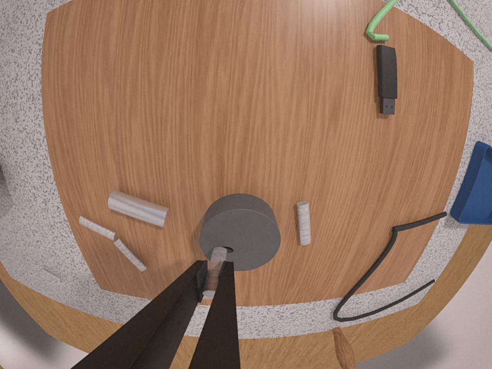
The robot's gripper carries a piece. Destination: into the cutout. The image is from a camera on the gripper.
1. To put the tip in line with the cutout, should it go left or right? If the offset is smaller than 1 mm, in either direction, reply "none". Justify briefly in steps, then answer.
Tip at [219, 250], cutout at [226, 250]
Gap along the axis ≈ 4.7 mm
Pushed straight in, it lands at [220, 245]
Its miss has a component of 6.4 px left
Scale that way ≈ 1.45 px/mm
Offset = 6.4 / 1.45 = 4.4 mm
=> right
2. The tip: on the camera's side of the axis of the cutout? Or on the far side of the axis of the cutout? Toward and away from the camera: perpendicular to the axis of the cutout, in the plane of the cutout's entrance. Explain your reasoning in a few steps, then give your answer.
Tip at [219, 250], cutout at [226, 250]
Gap along the axis ≈ 4.7 mm
Pushed straight in, it lands at [220, 245]
Its miss has a component of 4.1 px towards the camera
Scale that way ≈ 1.07 px/mm
Offset = 4.1 / 1.07 = 3.8 mm
=> camera's side
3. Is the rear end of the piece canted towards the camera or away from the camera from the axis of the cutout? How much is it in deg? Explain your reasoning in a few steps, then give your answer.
Tip at [219, 250]
30 mm back along its center line: [213, 282]
If it were straight, that would be at [217, 285]
The difference has a component of 2.4 px towards the camera
At about 1.09 px/mm, that's 2.4 / 1.09 = 2.2 mm
Its rear end leans asin(2.2 / 30) = 4° that way, so its tip points away from the camera
=> 4 deg towards
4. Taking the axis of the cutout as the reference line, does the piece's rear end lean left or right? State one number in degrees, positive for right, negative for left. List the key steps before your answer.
Tip at [219, 250]
30 mm back along its center line: [213, 282]
If it were straight, that would be at [217, 285]
The difference has a component of 3.7 px left
At about 1.8 px/mm, that's 3.7 / 1.8 = 2.1 mm
Its rear end leans asin(2.1 / 30) = 4° that way, so its tip points right
=> -4
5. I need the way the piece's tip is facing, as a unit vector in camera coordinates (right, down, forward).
[0.02, -0.34, 0.94]
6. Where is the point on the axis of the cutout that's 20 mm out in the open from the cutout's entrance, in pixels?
[225, 271]
